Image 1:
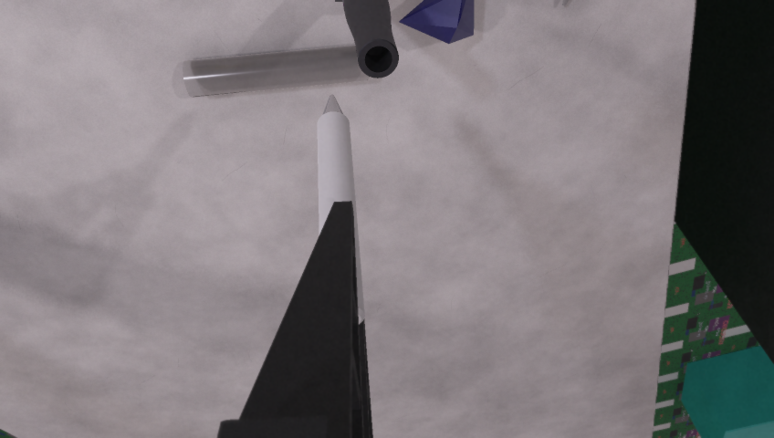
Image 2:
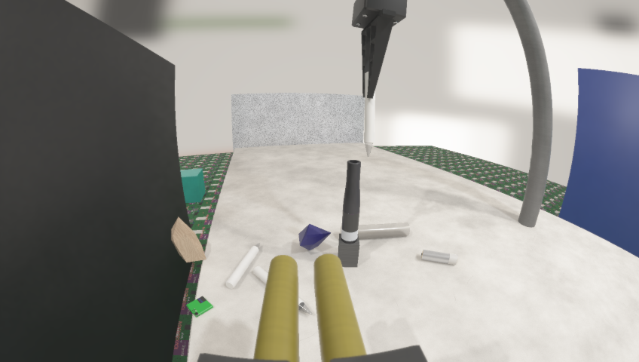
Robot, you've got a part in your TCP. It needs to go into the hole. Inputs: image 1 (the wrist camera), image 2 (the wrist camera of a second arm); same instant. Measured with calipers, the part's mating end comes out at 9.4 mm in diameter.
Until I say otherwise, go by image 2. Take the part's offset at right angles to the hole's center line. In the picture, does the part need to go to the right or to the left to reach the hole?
It needs to go to the left.
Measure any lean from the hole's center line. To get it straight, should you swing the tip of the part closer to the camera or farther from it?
farther
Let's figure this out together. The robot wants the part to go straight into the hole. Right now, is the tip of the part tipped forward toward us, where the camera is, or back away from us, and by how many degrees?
Forward toward us, 9 degrees.
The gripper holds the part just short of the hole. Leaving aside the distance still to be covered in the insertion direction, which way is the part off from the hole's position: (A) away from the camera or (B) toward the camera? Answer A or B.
A
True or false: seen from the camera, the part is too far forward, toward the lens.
False
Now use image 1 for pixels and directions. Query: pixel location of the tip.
[332, 96]
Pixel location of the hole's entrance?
[378, 59]
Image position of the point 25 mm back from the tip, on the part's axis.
[334, 140]
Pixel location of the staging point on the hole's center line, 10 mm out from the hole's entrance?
[381, 71]
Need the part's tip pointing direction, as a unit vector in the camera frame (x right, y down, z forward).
[-0.10, -0.75, 0.66]
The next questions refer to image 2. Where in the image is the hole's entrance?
[354, 161]
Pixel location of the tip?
[368, 156]
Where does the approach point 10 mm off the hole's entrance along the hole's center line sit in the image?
[354, 152]
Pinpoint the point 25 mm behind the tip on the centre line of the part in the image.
[369, 134]
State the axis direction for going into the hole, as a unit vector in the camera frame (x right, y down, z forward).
[-0.01, 0.94, 0.34]
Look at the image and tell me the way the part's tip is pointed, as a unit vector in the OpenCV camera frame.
[-0.02, 0.98, 0.19]
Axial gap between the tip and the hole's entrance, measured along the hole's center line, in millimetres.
2.1 mm
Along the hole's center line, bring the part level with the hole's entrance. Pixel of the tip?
[368, 158]
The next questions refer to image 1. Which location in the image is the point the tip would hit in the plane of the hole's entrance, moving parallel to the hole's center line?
[331, 94]
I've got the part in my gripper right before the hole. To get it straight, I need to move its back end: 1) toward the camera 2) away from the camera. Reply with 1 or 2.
1
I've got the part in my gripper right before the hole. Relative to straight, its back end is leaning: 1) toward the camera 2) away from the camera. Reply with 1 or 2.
2
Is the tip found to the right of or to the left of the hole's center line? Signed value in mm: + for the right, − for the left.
-18.7
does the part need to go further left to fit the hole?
no
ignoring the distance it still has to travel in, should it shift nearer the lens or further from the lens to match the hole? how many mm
nearer the lens, 10.9 mm
